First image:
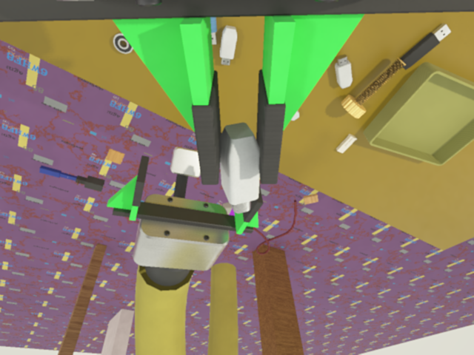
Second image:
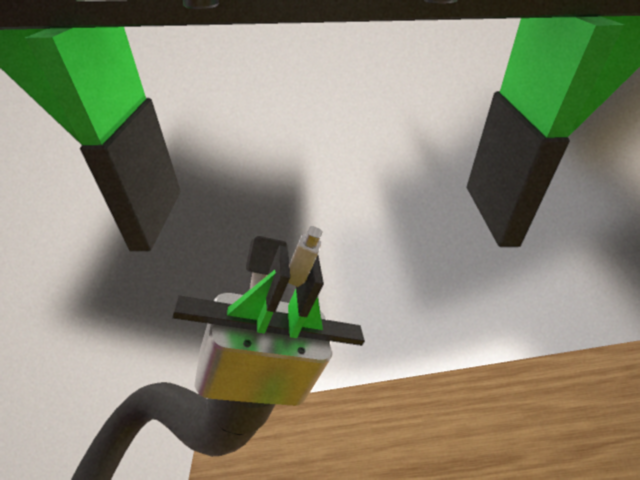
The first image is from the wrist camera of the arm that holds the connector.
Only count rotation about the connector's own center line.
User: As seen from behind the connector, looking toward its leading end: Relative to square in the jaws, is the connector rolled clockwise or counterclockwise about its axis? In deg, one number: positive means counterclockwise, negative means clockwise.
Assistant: 18
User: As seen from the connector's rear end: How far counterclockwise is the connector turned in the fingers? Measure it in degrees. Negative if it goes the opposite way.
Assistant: 18
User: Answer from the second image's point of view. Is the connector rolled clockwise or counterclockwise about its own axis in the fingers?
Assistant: clockwise
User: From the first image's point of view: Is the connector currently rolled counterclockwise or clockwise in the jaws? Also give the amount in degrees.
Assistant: 18° counterclockwise
